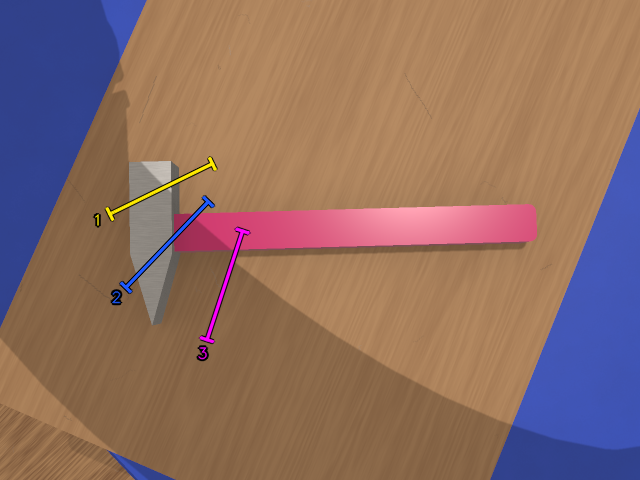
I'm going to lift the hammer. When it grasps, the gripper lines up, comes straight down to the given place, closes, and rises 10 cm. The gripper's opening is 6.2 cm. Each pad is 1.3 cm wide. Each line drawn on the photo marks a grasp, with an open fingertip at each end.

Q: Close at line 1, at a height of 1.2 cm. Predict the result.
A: It's held firmly, and lifts cleanly.
